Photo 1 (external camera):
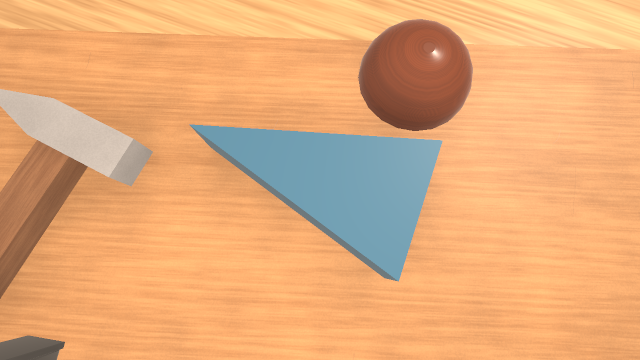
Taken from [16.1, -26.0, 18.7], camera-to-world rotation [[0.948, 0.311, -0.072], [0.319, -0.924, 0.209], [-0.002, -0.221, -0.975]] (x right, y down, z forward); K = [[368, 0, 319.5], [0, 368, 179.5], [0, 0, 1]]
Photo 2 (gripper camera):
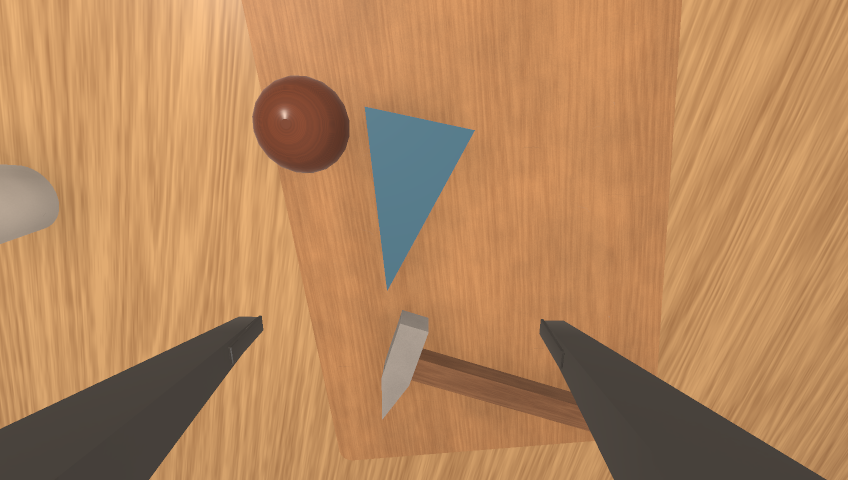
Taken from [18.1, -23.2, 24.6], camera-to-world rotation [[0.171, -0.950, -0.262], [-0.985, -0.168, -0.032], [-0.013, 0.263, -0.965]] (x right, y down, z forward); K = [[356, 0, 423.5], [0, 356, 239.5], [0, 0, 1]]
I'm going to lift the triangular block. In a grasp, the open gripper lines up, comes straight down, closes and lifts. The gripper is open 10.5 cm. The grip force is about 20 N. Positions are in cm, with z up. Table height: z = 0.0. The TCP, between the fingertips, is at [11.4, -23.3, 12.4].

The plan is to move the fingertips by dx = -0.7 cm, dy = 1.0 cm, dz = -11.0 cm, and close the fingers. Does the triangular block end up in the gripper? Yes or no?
Yes

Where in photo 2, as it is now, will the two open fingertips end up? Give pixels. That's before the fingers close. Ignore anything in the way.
[319, 251] and [473, 252]

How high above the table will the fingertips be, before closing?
1.4 cm

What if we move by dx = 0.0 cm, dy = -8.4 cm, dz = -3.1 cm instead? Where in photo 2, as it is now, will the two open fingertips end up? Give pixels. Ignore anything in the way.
[470, 319] and [693, 321]

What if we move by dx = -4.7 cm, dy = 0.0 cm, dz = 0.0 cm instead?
[256, 422] and [510, 426]

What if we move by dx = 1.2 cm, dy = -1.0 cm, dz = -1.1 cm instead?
[302, 286] and [564, 289]

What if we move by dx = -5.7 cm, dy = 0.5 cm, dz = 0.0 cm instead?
[242, 442] and [492, 446]
